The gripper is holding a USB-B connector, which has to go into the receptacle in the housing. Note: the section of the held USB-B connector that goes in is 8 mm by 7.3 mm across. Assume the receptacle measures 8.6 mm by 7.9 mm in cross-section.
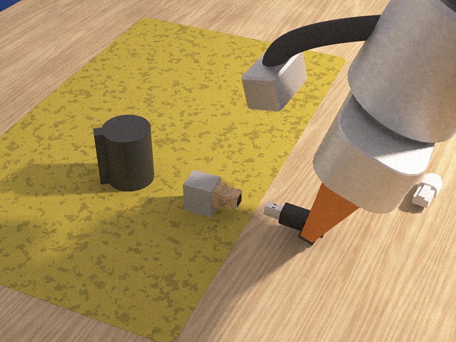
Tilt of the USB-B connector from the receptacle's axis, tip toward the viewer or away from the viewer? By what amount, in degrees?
toward, 4°
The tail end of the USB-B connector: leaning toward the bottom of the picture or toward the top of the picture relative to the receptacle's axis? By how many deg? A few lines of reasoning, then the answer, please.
Tip at (265, 207)
20 mm back along its center line: (292, 216)
If it were straight, that would be at (292, 214)
The difference has a component of 1.8 px toward the bottom of the picture
At about 1.43 px/mm, that's 1.8 / 1.43 = 1.3 mm
Its tail end leans asin(1.3 / 20) = 4° that way, so its tip points toward the top of the picture
Answer: down, 4°
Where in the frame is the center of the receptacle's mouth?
(239, 200)
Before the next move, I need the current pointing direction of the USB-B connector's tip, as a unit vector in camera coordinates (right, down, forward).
[-0.92, -0.30, 0.23]
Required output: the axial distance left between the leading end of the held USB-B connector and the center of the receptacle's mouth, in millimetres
20.4 mm
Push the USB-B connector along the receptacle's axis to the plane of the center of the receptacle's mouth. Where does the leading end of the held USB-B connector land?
(239, 200)
